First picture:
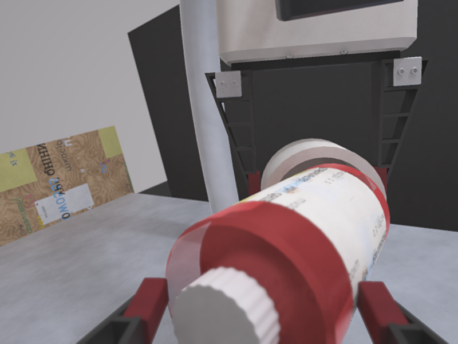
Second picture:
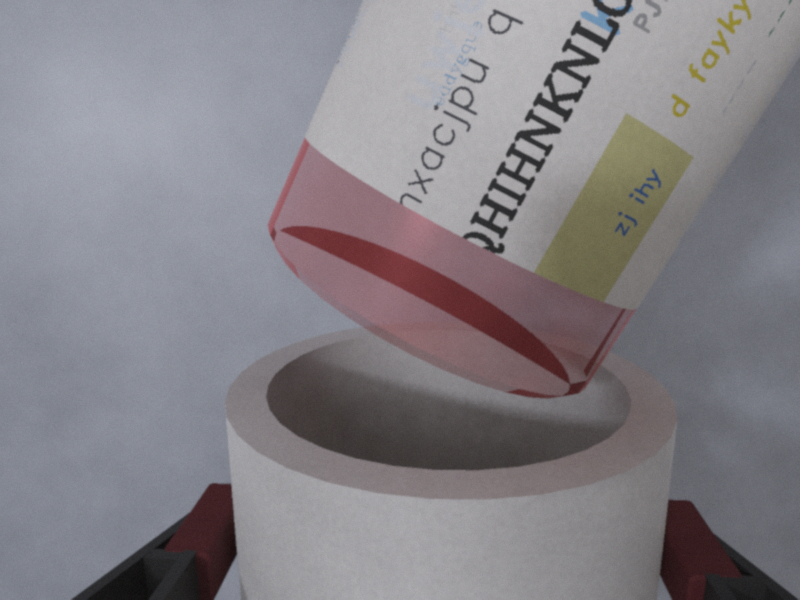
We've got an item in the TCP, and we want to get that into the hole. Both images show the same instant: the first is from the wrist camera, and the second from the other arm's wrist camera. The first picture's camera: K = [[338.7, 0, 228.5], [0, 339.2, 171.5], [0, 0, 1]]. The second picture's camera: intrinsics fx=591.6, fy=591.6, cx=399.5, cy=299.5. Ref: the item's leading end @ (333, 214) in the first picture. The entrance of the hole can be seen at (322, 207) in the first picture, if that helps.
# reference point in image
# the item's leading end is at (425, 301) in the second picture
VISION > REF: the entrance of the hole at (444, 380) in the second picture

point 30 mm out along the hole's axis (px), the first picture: (332, 223)
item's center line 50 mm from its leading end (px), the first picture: (305, 242)
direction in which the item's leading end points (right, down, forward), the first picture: [0.53, -0.17, 0.83]
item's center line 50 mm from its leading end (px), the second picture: (569, 30)
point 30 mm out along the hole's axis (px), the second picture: (446, 218)
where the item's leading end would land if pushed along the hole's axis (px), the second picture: (425, 380)
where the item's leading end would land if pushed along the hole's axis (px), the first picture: (328, 206)
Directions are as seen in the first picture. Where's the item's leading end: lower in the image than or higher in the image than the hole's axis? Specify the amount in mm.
higher, 1 mm
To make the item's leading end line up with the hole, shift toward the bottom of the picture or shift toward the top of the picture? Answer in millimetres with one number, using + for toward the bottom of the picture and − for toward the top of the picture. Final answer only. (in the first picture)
1
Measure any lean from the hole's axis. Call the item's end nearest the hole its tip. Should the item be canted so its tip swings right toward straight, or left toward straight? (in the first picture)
Left
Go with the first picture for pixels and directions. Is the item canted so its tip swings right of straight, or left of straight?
Right
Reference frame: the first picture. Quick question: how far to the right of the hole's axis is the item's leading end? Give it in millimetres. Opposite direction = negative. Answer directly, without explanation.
4
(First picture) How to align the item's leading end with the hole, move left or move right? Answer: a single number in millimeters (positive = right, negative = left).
-4
